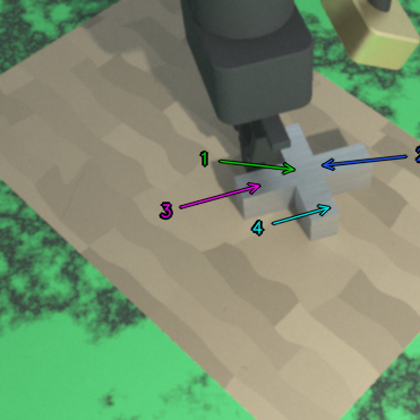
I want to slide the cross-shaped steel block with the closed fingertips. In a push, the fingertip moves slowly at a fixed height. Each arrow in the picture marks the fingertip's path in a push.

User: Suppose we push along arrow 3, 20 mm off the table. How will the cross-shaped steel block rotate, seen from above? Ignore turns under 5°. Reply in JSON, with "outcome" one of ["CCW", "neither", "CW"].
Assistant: {"outcome": "neither"}
